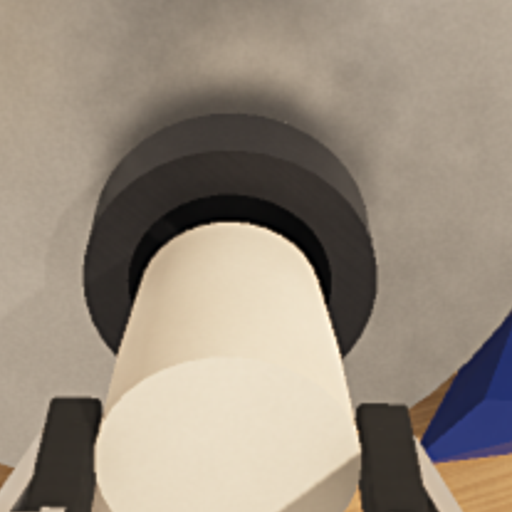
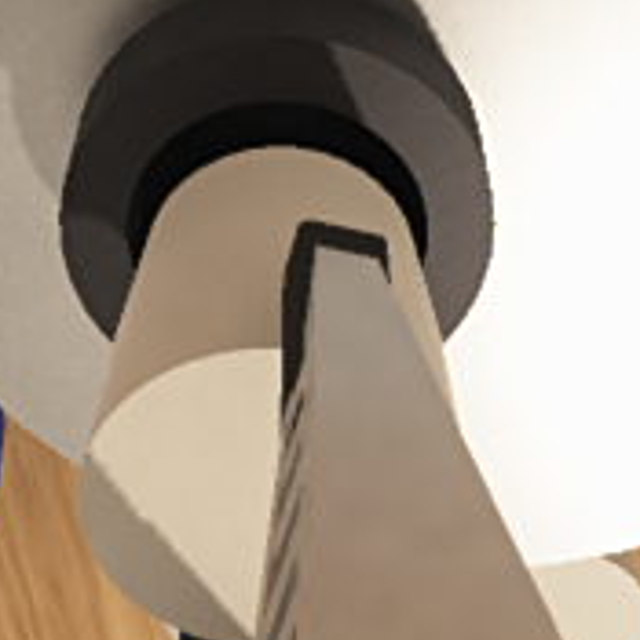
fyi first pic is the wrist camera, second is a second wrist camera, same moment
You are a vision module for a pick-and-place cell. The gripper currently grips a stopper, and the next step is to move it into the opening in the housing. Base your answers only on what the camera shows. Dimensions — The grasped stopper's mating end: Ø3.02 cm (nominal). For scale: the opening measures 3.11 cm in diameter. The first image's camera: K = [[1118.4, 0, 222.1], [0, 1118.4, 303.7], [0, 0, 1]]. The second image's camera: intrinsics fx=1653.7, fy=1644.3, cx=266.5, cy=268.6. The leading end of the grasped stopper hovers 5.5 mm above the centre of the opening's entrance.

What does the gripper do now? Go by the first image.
It's lined up and straight, so slide it straight in.
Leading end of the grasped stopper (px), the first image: x=229, y=302
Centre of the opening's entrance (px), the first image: x=229, y=285
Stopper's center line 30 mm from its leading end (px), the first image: x=228, y=428
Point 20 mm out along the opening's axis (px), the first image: x=228, y=360
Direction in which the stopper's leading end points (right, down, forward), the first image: [0.01, -0.53, 0.85]
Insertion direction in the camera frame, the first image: [0.02, -0.53, 0.85]
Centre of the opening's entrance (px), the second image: x=277, y=236
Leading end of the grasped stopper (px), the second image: x=280, y=265
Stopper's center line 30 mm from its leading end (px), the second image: x=276, y=452
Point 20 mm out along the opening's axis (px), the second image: x=274, y=346
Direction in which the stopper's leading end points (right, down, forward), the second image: [0.02, -0.53, 0.84]
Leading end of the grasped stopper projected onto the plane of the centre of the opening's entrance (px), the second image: x=281, y=237
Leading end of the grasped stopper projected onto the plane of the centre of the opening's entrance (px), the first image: x=230, y=283
